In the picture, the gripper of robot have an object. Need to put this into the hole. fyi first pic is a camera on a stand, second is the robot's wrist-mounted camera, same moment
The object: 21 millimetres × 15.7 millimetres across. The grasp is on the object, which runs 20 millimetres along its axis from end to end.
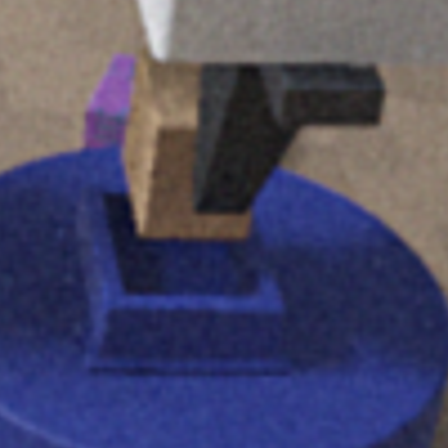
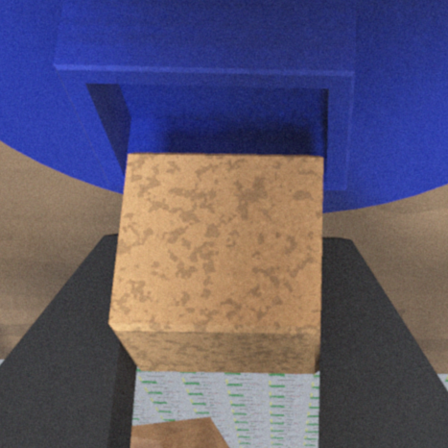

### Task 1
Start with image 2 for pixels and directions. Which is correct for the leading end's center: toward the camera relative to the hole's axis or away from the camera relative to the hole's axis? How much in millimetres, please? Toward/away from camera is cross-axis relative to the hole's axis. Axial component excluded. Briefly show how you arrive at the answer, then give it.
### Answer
Image 2: leading end at x=232, y=185, hole at x=217, y=137
Image 1: leading end at x=182, y=200, hole at x=180, y=243
Let g be the gap along the axis, d the offset away from image 2's camera, and s the offset to the right in image 2
s ≈ 2.2 mm
In image 2 it looks 5.4 mm out along the axis: 0.86 g + 0.51 d - 0.01 s = 5.4
In image 1 it looks -0.6 mm across the axis (right is positive): 0.99 d - 0.11 s = -0.6
Solving: g = 6.5 mm, d = -0.4 mm
Final answer: toward, 0.4 mm
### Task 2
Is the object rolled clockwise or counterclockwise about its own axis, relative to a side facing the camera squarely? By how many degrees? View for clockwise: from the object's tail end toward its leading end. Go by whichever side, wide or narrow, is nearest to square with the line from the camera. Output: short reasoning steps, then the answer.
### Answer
Across its leading end, its midline runs from x=146, y=184 to x=317, y=187
Square to the camera, that would run from x=145, y=179 to x=317, y=192
So it's rolled about 7° counterclockwise
Final answer: counterclockwise, 7 degrees
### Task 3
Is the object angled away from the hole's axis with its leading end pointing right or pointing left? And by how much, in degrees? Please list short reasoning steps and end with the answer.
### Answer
Leading end at x=232, y=185
20 mm back along its center line: x=222, y=350
If it were straight, that would be at x=221, y=351
The difference has a component of 0.8 px right
At about 9.34 px/mm, that's 0.8 / 9.34 = 0.1 mm
Its tail end leans asin(0.1 / 20) = 0° that way
Final answer: 0 degrees
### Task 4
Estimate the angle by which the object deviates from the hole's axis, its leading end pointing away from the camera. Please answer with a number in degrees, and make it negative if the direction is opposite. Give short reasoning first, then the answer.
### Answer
If it were straight, the object would be seen about 62° from end-on
It's seen about 62° from end-on
Its tail end leans 62 - 62 = 0°
Final answer: 0
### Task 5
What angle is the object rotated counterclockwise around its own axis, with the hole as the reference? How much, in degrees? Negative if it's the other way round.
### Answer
0
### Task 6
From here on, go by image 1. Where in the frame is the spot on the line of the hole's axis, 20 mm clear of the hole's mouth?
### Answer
x=197, y=133
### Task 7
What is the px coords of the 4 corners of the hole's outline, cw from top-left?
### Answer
x=100, y=193, x=233, y=195, x=264, y=297, x=123, y=295
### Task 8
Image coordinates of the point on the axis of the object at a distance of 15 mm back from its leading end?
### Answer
x=195, y=116
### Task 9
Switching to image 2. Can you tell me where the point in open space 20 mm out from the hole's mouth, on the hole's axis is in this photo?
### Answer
x=205, y=293
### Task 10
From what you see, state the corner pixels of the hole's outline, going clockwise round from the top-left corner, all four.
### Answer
x=84, y=83, x=329, y=88, x=326, y=181, x=124, y=177
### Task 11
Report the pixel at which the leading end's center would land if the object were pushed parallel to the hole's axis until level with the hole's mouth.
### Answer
x=235, y=137
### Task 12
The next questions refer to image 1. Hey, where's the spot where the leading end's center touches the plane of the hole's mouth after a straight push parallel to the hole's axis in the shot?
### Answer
x=177, y=235
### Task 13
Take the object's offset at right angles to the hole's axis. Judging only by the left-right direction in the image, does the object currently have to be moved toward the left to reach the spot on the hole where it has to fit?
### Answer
No
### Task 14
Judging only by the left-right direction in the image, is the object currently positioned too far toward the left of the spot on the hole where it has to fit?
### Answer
Yes
